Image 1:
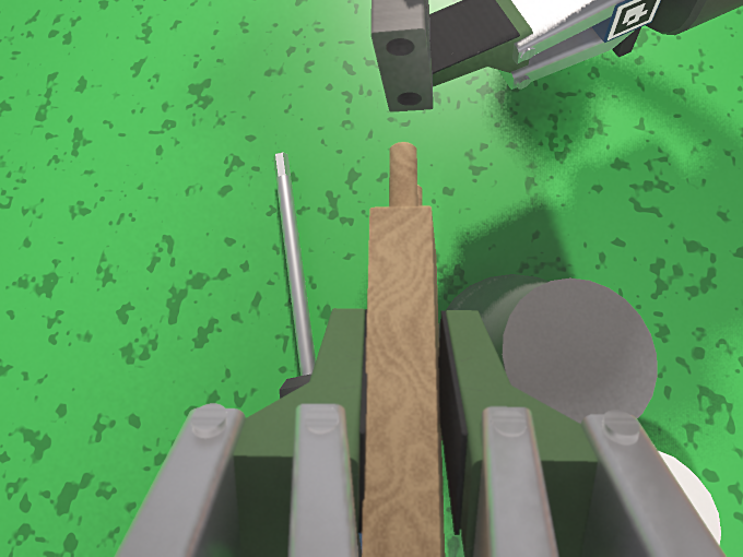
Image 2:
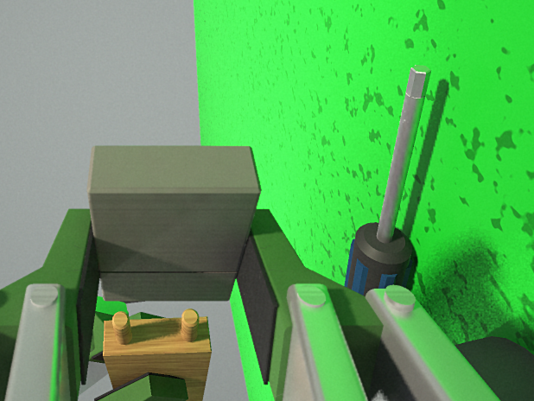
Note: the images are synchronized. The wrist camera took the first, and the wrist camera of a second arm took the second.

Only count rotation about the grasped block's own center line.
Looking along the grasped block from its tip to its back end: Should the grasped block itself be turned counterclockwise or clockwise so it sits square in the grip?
Counterclockwise
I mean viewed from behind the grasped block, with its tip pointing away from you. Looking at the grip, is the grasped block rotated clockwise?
No
